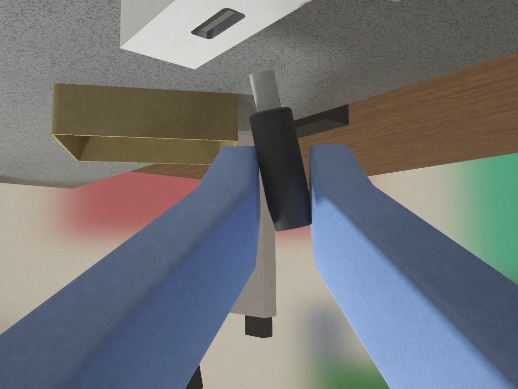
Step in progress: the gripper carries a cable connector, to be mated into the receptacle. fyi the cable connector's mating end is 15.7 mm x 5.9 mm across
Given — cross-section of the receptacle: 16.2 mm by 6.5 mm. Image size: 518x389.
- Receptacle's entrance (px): (217, 24)
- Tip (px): (262, 78)
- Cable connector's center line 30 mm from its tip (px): (286, 194)
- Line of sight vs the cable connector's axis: 77°
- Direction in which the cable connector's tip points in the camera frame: [-0.21, -0.98, -0.02]
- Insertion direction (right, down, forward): [-0.01, -0.99, 0.13]
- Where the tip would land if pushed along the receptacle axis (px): (261, 30)
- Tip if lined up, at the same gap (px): (217, 73)

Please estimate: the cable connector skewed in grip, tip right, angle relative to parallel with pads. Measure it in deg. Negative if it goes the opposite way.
-11

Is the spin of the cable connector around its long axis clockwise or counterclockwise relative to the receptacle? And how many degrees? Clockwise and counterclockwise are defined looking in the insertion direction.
Counterclockwise, 43°

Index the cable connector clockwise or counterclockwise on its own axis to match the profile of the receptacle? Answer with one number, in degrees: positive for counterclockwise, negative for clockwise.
-43

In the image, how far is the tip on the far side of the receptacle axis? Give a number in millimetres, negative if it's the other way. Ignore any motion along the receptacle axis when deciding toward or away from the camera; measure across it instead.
3

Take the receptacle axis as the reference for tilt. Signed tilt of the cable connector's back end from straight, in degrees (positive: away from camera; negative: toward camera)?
+8°

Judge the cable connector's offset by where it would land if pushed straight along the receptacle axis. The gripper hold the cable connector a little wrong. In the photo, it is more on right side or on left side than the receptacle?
Right side

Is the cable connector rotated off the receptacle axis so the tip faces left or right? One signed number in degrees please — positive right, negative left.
-12
